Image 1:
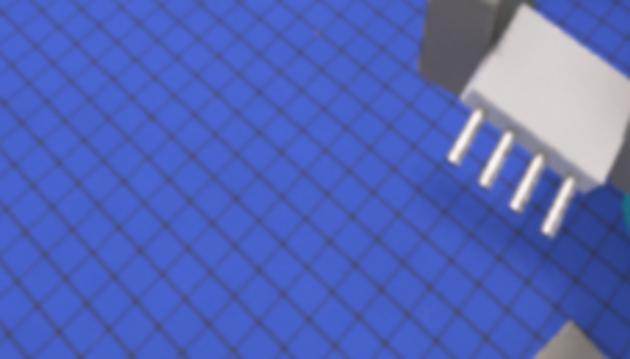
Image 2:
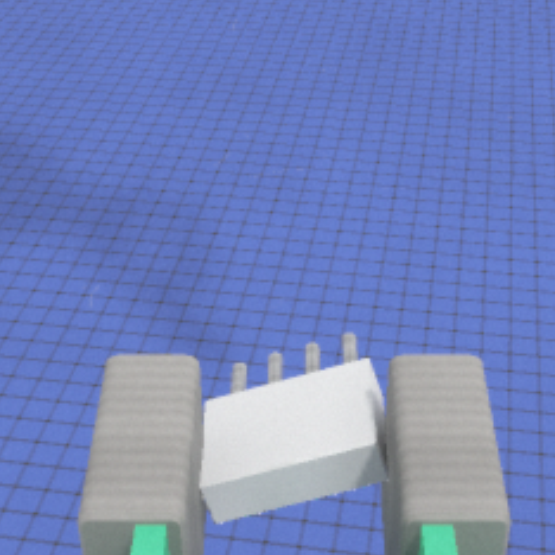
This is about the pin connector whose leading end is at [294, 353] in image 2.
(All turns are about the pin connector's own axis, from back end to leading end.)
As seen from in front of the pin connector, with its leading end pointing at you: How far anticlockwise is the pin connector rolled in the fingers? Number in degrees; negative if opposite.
-18

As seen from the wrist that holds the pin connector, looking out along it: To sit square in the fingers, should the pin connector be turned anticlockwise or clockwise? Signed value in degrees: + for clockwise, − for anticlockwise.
18

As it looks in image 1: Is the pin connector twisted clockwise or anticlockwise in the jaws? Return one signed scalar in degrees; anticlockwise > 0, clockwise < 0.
-18

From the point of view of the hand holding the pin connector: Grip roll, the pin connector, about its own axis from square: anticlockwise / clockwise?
Anticlockwise
